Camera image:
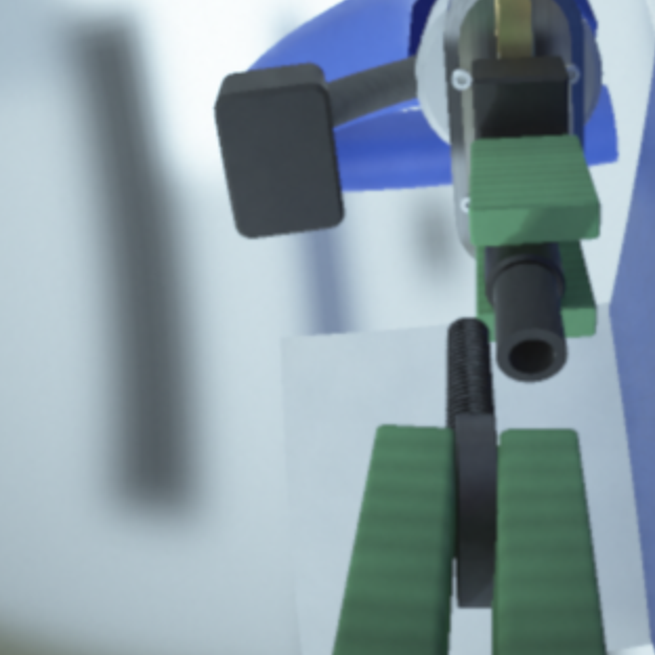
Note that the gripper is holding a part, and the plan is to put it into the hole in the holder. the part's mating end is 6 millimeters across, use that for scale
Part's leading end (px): (468, 332)
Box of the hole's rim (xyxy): [508, 338, 555, 374]
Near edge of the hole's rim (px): (531, 338)
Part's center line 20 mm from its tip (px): (471, 439)
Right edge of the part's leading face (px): (489, 330)
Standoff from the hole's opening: 2.9 mm
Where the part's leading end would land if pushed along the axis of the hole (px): (468, 319)
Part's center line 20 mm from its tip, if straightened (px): (465, 438)

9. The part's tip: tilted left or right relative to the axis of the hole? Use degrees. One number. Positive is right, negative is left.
-2

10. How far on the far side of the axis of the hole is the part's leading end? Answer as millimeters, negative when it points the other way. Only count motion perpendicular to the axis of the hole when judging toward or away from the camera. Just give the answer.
-7.5

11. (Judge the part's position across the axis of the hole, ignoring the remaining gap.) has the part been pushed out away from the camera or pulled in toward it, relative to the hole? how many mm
pulled in toward the camera, 7.5 mm

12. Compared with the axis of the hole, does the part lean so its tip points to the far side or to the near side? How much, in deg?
1 deg to the near side

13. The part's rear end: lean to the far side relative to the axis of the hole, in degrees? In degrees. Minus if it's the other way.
1
